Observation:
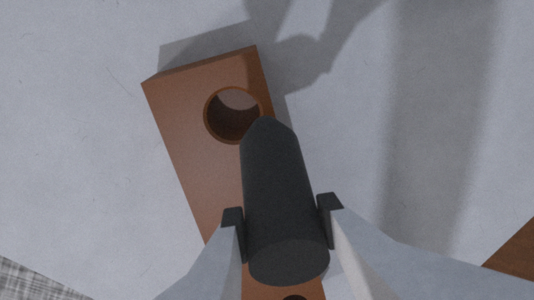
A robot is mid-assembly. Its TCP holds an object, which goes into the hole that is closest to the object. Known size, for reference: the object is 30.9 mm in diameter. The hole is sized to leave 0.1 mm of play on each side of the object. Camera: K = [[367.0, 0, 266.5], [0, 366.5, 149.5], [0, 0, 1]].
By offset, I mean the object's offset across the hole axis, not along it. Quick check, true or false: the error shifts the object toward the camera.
False

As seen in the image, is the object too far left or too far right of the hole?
Too far right

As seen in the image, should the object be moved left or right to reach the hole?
Left

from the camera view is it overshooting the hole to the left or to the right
to the right

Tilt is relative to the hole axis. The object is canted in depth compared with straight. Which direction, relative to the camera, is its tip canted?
Toward the camera

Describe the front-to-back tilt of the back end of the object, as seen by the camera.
Leaning away from the camera

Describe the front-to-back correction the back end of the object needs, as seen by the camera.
Leaning toward the camera

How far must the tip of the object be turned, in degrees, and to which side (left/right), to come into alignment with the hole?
5 degrees, right

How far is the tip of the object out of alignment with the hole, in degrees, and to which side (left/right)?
5 degrees, left
